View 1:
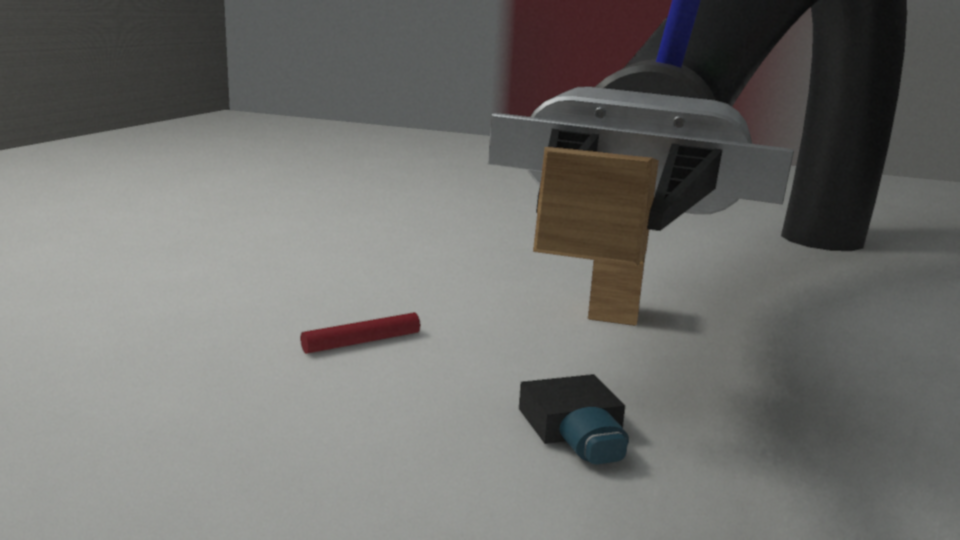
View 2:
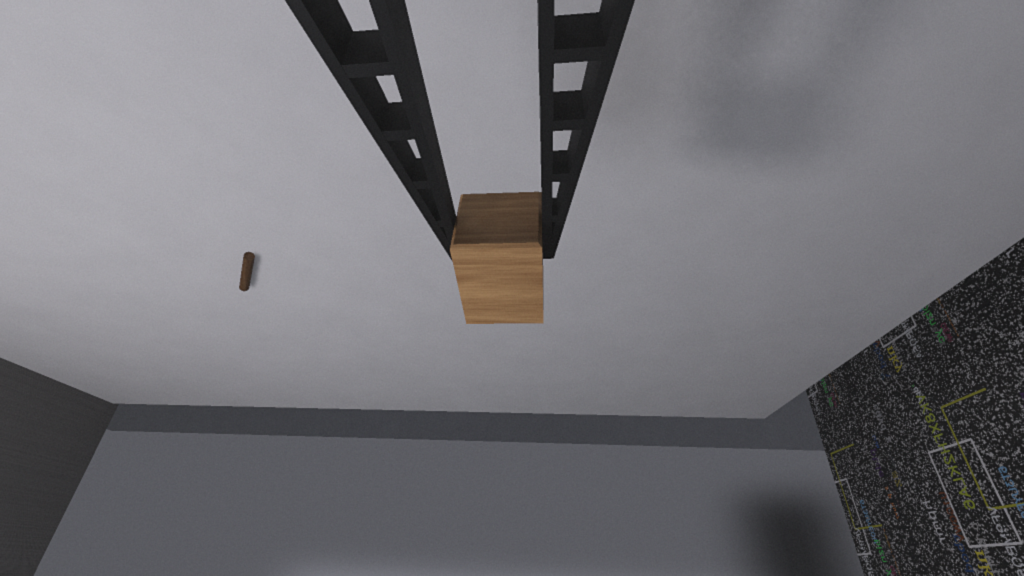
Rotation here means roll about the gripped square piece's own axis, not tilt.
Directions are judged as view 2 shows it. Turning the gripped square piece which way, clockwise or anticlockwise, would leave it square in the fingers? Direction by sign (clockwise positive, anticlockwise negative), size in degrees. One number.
-2
